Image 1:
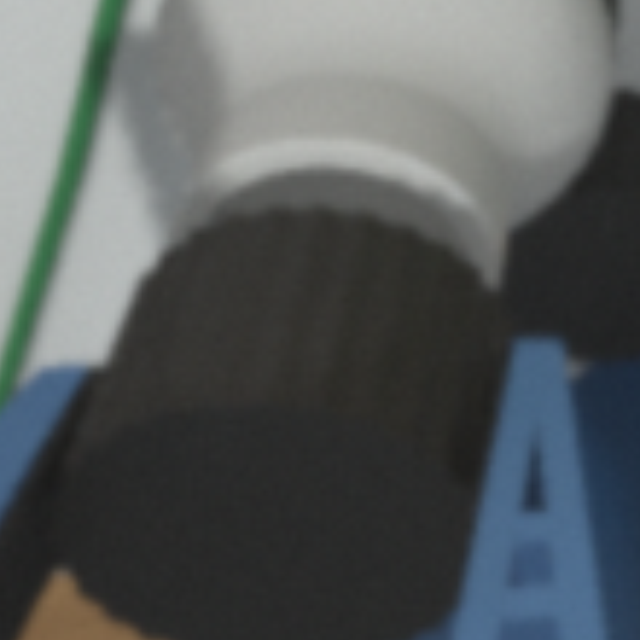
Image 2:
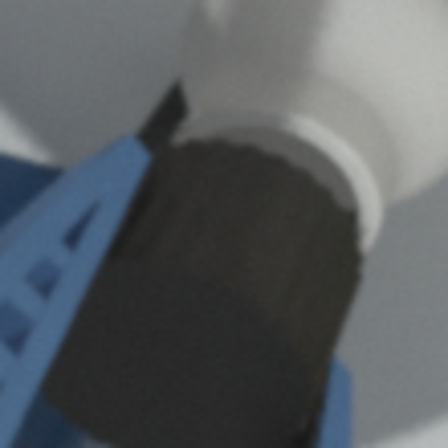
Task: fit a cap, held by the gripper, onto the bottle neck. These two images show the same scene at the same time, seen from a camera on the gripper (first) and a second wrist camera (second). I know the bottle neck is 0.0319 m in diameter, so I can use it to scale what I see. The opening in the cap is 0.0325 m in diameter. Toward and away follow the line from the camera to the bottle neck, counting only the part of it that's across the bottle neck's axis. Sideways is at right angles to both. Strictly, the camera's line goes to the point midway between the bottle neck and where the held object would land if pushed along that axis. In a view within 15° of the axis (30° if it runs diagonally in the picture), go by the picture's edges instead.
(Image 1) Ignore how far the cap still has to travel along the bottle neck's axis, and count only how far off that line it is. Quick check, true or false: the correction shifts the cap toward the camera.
True
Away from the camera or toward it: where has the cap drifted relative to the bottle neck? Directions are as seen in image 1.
Away from it
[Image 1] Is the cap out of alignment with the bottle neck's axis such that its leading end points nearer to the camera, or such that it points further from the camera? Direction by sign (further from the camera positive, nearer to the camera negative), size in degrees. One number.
0.0
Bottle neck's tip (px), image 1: [335, 265]
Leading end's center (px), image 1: [324, 343]
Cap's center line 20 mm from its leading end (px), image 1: [277, 524]
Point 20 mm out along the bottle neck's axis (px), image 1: [291, 430]
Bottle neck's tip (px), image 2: [269, 199]
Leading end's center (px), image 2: [235, 243]
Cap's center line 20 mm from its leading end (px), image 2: [172, 359]
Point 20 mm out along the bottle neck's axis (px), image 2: [213, 304]
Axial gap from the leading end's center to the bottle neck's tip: 7.7 mm
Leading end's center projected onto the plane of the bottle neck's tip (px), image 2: [255, 206]
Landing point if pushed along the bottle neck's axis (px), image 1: [340, 284]
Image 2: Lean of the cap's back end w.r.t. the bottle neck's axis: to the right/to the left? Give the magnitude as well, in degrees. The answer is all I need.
0.0 degrees
